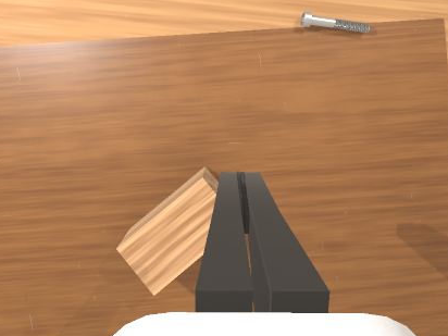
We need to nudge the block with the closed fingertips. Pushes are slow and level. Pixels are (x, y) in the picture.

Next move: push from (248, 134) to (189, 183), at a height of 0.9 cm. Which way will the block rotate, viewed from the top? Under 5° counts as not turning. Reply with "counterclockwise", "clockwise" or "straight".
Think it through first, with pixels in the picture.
In the picture, it goes mostly left.
The center of mass is at (181, 226). Projected to the push's height, it's at (183, 221).
The push's line passes above the center of mass.
Pushing left, above the center of mass, turns it counterclockwise.
Answer: counterclockwise
